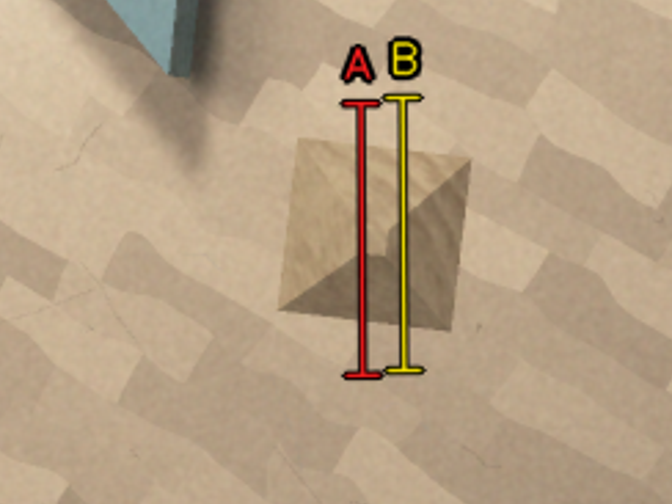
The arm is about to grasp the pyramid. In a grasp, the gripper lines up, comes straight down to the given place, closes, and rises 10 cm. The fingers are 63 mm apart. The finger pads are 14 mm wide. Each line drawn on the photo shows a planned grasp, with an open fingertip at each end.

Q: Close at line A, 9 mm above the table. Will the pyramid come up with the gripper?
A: No
